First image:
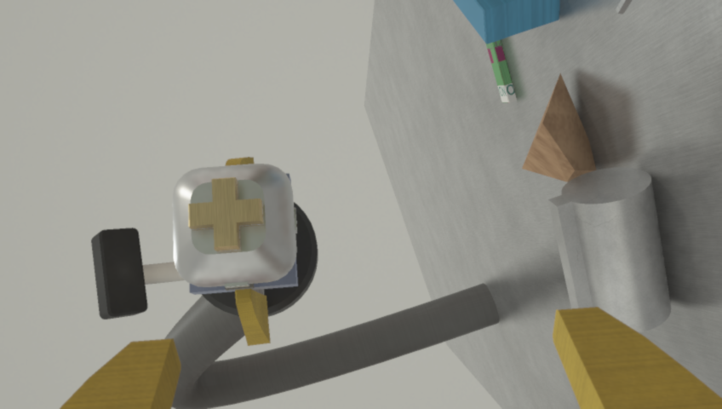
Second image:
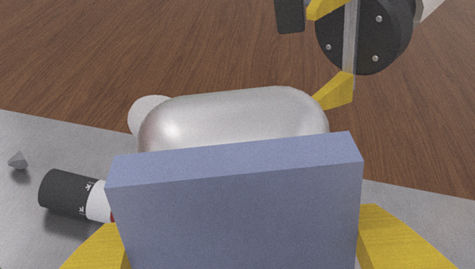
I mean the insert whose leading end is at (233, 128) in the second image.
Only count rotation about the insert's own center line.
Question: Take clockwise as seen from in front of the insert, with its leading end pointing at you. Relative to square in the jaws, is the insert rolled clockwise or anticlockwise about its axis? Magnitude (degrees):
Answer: clockwise, 2°
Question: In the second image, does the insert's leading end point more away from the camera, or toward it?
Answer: away
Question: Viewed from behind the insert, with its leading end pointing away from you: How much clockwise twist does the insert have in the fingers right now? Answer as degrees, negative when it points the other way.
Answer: -2
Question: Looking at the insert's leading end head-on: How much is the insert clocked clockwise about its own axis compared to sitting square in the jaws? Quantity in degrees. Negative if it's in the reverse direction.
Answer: 2
